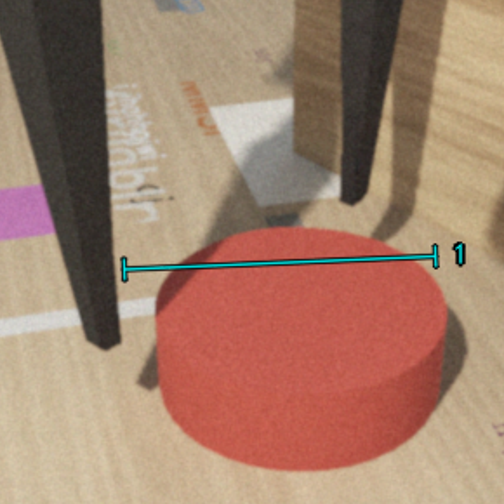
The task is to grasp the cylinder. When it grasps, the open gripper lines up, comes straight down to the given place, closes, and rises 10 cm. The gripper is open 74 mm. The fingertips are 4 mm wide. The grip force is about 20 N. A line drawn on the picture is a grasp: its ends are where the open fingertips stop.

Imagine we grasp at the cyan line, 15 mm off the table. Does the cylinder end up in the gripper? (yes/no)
no
